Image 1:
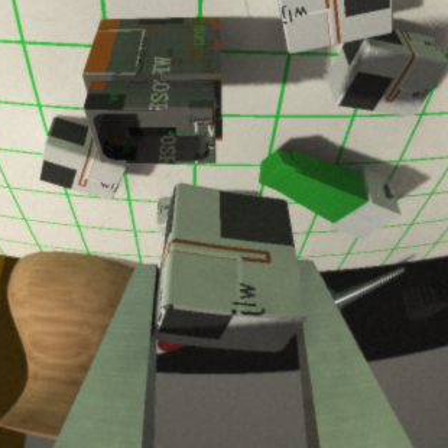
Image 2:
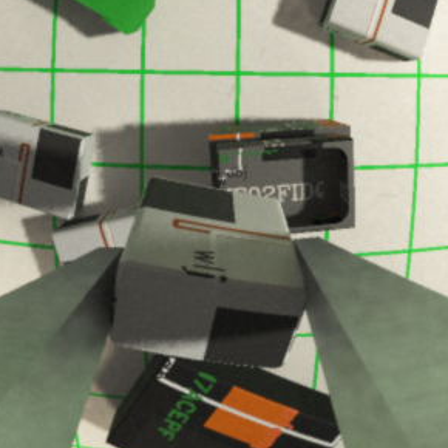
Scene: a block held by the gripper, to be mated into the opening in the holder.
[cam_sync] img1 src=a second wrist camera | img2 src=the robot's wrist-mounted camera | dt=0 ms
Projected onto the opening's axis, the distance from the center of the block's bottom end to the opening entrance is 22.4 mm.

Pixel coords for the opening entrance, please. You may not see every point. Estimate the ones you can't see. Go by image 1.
[152, 138]

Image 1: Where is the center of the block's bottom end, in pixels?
[225, 212]

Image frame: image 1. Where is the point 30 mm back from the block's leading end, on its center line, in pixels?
[227, 331]

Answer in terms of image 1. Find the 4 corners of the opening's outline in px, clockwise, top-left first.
[90, 113], [207, 112], [209, 160], [104, 160]

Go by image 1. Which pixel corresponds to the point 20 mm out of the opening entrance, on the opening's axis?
[145, 203]

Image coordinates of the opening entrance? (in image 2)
[288, 190]

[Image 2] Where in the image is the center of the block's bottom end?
[208, 222]

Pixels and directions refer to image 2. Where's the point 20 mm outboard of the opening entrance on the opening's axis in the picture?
[302, 212]

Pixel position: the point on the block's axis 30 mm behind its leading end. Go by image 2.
[206, 321]

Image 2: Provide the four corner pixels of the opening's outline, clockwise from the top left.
[224, 154], [347, 145], [349, 222], [229, 232]

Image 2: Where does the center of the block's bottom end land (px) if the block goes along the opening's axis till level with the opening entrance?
[210, 195]

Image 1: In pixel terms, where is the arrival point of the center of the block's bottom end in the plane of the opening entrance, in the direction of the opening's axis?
[223, 137]

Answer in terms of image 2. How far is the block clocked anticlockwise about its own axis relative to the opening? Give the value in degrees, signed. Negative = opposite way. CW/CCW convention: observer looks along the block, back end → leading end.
-14.9

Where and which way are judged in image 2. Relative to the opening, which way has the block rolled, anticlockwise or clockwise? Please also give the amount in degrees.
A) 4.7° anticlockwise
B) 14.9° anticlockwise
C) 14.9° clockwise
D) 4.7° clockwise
C

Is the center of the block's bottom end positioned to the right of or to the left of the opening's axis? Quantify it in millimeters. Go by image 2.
left, 18 mm

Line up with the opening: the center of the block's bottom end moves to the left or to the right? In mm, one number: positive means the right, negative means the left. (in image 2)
+18

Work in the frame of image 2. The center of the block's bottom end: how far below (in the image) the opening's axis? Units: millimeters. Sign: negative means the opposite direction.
+1

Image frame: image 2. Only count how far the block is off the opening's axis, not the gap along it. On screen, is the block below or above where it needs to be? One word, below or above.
below

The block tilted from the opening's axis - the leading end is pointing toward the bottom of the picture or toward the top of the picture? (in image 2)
up

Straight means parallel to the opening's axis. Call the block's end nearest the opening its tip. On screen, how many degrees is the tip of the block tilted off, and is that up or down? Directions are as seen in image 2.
10.3°, up

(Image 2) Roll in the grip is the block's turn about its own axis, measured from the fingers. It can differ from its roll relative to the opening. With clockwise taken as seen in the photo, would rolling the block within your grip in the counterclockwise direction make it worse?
No
